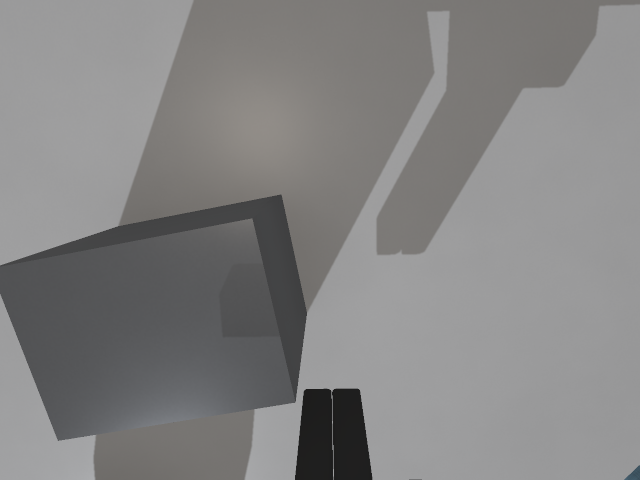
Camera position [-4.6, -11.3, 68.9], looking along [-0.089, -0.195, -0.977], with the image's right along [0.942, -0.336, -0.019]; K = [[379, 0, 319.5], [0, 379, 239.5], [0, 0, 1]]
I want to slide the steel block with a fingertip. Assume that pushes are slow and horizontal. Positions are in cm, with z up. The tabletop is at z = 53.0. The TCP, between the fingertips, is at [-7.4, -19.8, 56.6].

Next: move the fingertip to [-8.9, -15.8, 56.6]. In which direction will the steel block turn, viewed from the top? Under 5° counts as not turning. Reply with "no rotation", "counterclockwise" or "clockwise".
counterclockwise

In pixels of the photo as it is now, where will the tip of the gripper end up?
[255, 324]
